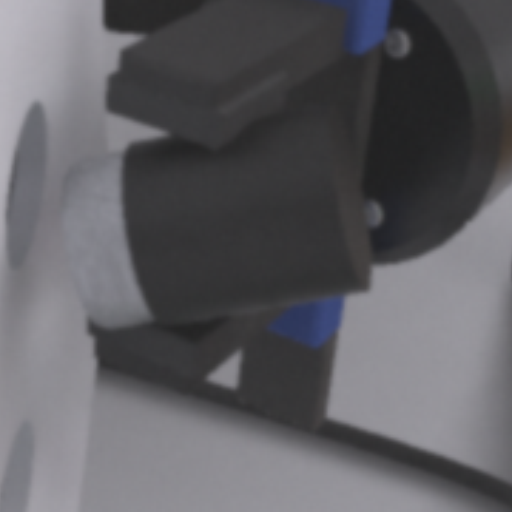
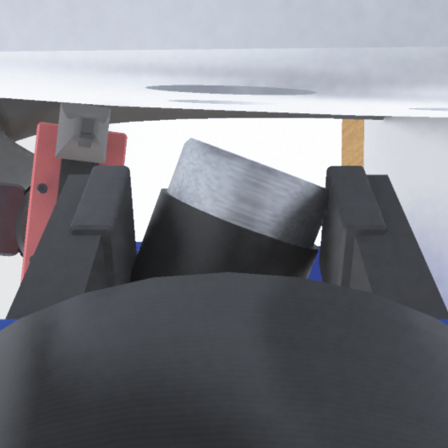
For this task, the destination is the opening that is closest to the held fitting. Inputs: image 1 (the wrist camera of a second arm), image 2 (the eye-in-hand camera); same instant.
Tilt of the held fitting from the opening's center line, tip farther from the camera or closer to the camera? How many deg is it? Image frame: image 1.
8° farther

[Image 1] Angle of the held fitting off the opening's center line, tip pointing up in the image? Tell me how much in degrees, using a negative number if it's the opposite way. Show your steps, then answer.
Tip at [89, 244]
30 mm back along its center line: [272, 211]
If it were straight, that would be at [277, 269]
The difference has a component of 57.2 px up in the image
At about 6.44 px/mm, that's 57.2 / 6.44 = 8.9 mm
Its rear end leans asin(8.9 / 30) = 17° that way, so its tip points down in the image
Final answer: -17

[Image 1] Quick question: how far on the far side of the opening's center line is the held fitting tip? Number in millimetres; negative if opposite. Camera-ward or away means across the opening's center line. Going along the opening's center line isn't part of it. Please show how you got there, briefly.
Image 1: tip at [89, 244], opening at [27, 185]
Image 2: tip at [260, 163], opening at [231, 90]
Let g be the gap along the axis, d the offset away from image 1's camera, and s the offset downward in image 1
s ≈ 8.0 mm
In image 1 it looks 11.0 mm out along the axis: 0.98 g + 0.2 d = 11.0
In image 2 it looks 5.5 mm across the axis (right is positive): 0.47 d + 0.88 s = 5.5
Solving: g = 11.9 mm, d = -3.3 mm
Final answer: -3.3
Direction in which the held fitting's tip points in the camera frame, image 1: [-0.96, 0.19, 0.20]
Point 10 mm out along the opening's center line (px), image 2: [229, 152]
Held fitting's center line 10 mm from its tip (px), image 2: [240, 217]
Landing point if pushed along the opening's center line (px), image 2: [263, 93]
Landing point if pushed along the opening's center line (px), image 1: [16, 234]
